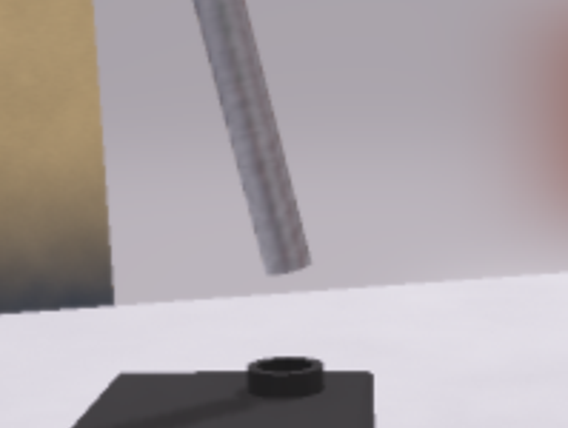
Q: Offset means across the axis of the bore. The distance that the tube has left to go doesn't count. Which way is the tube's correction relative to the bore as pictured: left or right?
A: Left
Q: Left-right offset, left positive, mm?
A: -1.2 mm
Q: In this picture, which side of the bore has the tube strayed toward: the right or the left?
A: It has strayed toward the right.
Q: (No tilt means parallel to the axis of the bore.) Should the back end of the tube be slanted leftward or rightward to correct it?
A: It should be slanted rightward.
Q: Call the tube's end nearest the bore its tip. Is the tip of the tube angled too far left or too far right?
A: Too far right
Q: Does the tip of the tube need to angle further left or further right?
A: Further left
